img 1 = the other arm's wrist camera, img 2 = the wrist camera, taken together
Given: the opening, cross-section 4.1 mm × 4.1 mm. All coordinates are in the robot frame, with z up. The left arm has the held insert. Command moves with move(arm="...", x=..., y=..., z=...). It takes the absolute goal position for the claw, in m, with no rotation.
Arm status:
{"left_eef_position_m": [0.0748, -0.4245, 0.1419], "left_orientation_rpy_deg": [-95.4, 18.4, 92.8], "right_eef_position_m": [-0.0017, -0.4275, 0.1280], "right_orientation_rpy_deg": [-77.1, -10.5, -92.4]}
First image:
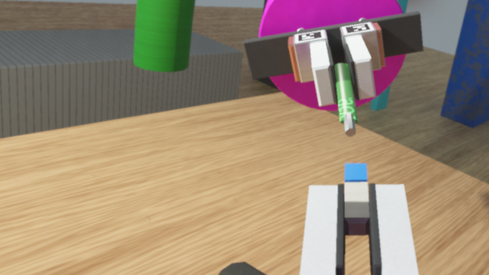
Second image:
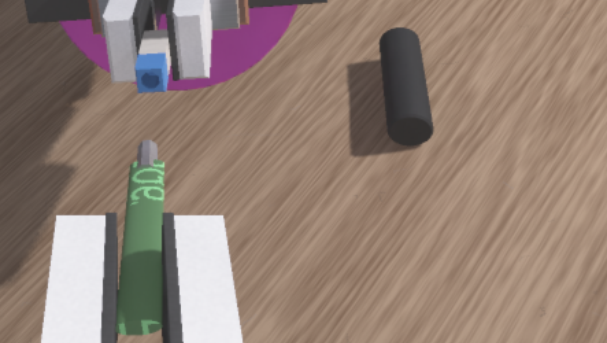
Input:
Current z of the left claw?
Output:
0.1419 m
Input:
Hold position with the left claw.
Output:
move(arm="left", x=0.0748, y=-0.4245, z=0.1419)
